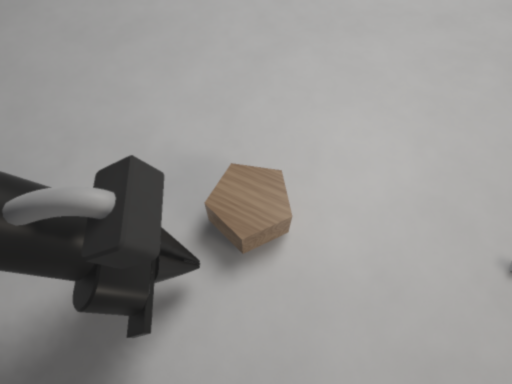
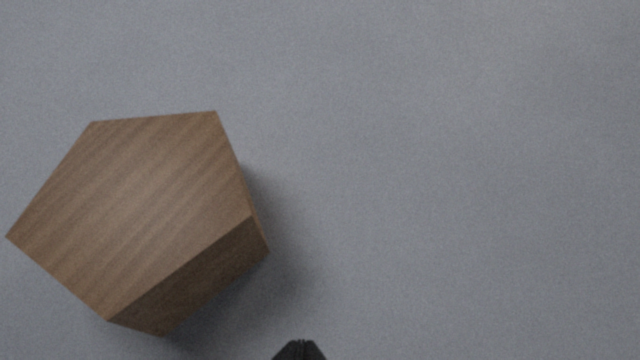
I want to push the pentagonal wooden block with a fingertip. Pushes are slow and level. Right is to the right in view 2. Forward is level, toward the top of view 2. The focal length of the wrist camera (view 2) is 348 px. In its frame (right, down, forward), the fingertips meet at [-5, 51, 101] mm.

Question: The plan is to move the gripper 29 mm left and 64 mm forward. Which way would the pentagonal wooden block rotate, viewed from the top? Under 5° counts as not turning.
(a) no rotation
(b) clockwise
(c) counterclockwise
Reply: c
